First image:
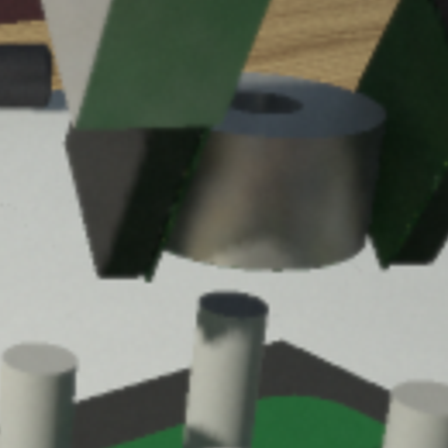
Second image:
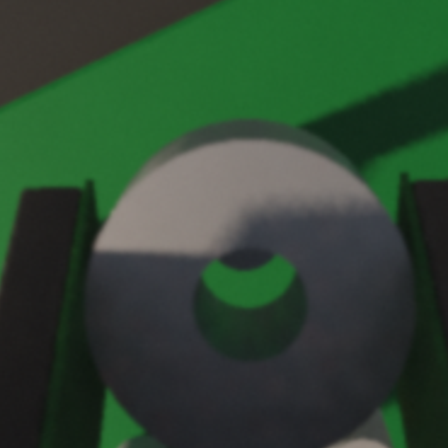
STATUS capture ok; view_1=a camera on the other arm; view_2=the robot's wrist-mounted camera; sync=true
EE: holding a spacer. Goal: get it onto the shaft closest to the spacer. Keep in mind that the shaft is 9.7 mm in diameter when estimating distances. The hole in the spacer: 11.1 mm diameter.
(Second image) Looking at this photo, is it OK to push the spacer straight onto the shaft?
Yes. It's lined up and straight, so slide it straight on.
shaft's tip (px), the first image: (233, 304)
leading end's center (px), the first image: (245, 229)
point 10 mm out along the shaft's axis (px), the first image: (241, 236)
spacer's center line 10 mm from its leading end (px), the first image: (254, 158)
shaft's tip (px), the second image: (244, 232)
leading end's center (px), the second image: (247, 258)
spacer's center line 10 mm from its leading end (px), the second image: (249, 283)
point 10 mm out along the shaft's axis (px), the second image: (244, 252)
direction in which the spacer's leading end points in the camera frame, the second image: [0.00, -0.03, 1.00]
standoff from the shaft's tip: 11.2 mm
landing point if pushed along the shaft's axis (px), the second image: (247, 235)
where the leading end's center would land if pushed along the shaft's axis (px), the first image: (236, 305)

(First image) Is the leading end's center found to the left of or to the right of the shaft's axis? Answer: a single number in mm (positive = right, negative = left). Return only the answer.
0.5
